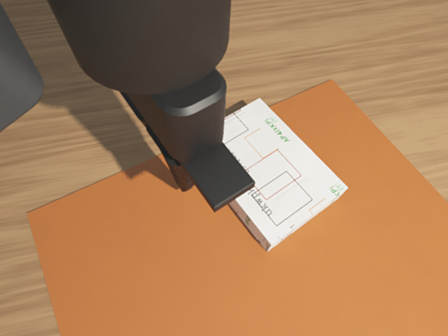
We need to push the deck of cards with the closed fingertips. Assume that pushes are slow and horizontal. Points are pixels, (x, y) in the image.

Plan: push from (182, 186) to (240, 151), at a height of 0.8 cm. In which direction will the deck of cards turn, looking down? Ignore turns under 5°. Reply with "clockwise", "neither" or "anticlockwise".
clockwise

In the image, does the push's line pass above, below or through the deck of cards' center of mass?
Above it

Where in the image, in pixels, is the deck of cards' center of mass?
(262, 168)

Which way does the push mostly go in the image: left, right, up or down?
right
